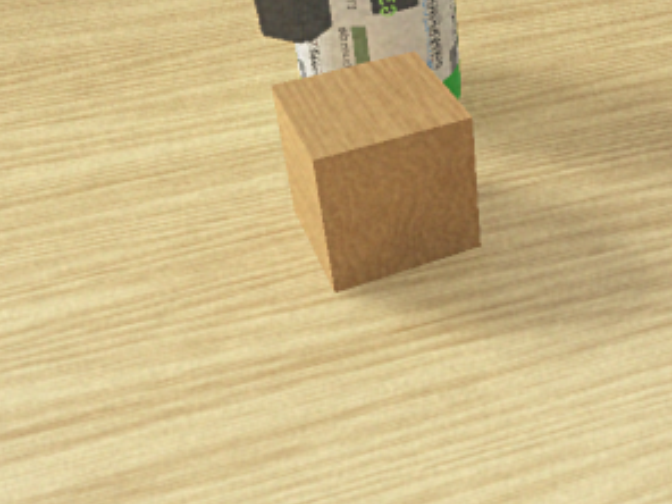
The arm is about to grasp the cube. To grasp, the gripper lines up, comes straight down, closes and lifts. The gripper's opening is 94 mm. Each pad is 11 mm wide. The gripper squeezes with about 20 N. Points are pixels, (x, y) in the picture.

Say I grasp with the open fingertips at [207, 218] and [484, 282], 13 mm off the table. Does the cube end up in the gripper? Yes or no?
No
